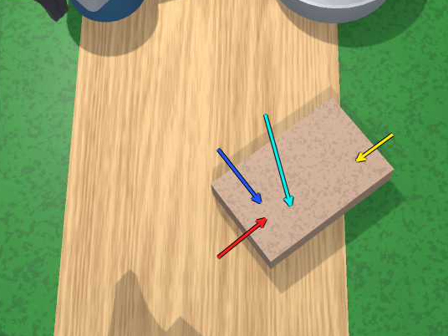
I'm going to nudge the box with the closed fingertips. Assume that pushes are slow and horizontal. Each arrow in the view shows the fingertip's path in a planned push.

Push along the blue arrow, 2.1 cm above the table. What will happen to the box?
It slides, and turns counterclockwise by about 20° (seen from above).

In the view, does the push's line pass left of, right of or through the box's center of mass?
Left of it

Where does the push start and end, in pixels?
From (218, 150) to (259, 201)
